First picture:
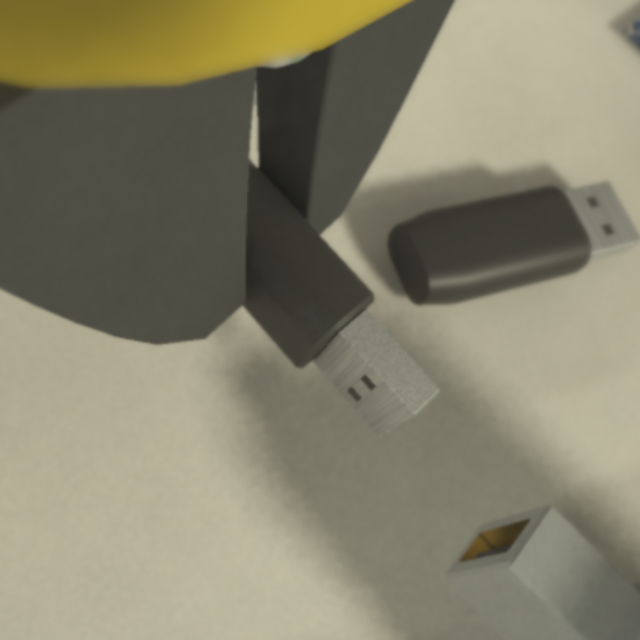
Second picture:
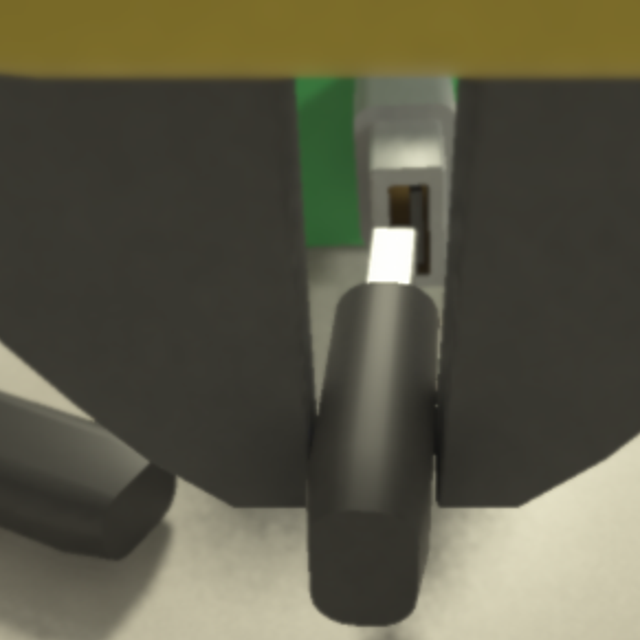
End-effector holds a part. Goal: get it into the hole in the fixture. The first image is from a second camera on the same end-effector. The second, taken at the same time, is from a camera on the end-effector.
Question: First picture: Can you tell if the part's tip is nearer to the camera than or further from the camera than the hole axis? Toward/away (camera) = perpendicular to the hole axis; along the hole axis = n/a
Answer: nearer
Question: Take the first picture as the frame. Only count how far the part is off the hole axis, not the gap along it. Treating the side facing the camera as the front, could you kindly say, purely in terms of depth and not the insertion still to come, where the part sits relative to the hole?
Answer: In front of it
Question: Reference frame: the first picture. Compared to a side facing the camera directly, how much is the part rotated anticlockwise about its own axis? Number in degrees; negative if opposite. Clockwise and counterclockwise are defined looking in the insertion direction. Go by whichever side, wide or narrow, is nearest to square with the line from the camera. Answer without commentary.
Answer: 24.3
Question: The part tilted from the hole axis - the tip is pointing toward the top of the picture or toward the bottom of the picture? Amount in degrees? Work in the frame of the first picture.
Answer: 3.7° down
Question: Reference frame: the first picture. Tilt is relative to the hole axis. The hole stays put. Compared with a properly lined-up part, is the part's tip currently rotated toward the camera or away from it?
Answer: The tip is rotated 1.5° toward the camera.
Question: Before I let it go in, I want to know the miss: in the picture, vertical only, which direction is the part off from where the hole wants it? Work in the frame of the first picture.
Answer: Up
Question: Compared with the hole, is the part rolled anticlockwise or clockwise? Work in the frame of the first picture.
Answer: clockwise
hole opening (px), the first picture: (492, 541)
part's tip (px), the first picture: (408, 414)
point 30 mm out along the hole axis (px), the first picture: (302, 351)
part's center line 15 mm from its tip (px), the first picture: (320, 316)
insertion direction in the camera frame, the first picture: [0.70, 0.68, -0.20]
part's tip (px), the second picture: (393, 278)
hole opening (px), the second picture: (409, 231)
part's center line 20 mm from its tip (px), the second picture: (381, 395)
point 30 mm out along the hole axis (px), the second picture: (417, 386)
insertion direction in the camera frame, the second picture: [0.00, -0.63, 0.77]
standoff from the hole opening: 1.64 cm
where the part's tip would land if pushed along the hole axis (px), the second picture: (391, 203)
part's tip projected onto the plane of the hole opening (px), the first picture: (519, 523)
